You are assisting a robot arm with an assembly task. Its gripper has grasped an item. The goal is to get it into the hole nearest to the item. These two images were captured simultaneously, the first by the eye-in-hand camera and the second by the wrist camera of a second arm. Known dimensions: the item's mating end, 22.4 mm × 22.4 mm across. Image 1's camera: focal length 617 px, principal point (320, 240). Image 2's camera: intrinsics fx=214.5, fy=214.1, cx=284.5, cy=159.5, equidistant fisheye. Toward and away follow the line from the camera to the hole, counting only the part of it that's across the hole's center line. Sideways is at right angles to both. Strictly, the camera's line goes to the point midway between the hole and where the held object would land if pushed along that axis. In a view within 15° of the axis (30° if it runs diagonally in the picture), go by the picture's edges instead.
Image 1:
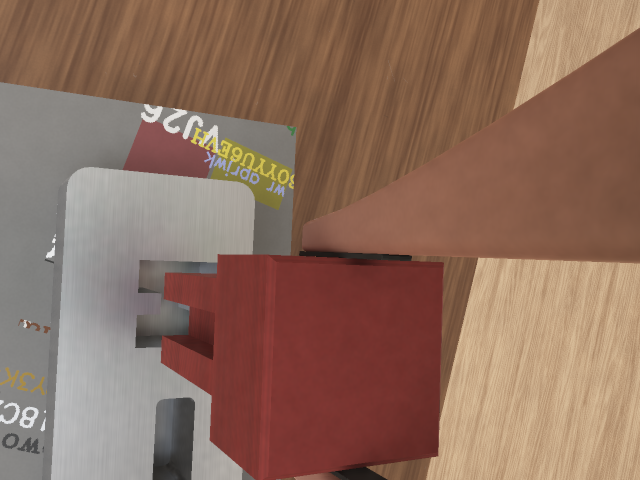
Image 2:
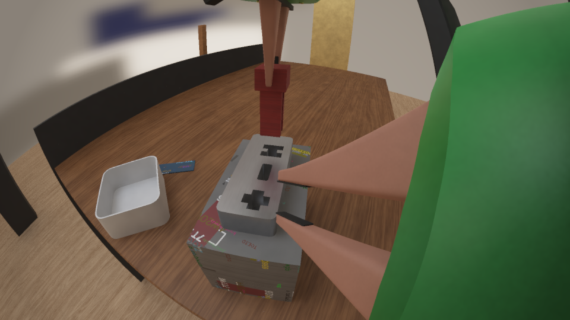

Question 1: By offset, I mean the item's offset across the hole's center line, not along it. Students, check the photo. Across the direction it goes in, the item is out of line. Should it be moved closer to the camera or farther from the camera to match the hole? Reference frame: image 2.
Farther
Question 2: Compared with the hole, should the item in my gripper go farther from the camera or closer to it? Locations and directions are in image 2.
It should go farther from the camera.
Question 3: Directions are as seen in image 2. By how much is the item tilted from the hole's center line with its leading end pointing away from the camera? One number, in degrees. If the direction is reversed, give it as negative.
-1
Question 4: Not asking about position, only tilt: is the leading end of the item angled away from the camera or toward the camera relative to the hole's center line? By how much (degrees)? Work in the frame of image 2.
toward, 1 degree
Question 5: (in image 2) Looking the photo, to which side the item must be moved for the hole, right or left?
Right
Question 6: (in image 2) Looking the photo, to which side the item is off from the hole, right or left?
Left
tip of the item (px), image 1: (206, 316)
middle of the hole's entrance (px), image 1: (180, 304)
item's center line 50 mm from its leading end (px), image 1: (288, 341)
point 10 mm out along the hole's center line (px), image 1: (190, 307)
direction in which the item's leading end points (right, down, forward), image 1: [-0.47, 0.02, 0.88]
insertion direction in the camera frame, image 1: [-0.47, 0.00, 0.88]
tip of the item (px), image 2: (271, 131)
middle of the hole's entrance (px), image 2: (272, 150)
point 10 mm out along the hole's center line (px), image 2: (272, 143)
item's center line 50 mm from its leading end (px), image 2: (272, 89)
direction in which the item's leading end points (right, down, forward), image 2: [-0.05, 0.82, 0.57]
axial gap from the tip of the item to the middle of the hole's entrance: 26 mm
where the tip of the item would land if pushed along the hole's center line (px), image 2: (271, 151)
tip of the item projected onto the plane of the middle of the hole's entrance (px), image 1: (179, 307)
